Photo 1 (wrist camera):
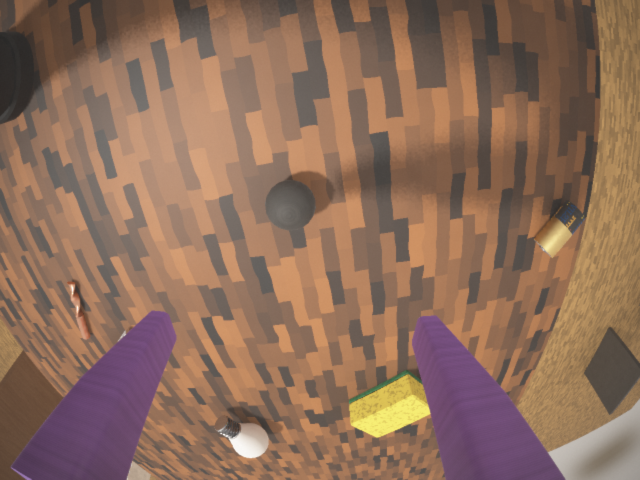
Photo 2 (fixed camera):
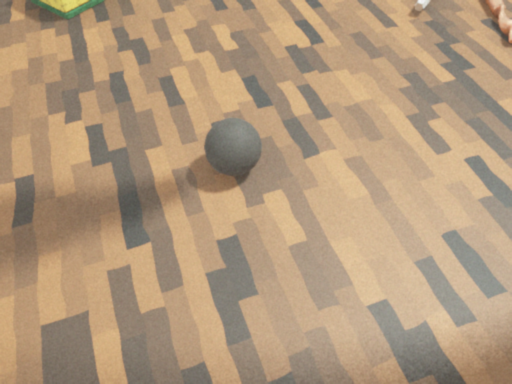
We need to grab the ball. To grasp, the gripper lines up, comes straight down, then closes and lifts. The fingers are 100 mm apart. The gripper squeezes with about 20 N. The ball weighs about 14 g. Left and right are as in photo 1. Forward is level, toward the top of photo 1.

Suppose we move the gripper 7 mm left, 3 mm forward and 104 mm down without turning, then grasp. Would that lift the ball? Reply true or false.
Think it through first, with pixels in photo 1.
Open fingertips: [218, 216] and [365, 216]
Their height above the table: 31 mm
Way in: clear.
The fingers overlap it by 4 mm from their tips.
They meet a corner or a slope.
That's too steep for friction to hold.
Answer: false

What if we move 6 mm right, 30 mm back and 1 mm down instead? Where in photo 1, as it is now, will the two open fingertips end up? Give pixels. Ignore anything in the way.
[202, 370] and [413, 373]

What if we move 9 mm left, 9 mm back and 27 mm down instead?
[180, 301] and [381, 306]
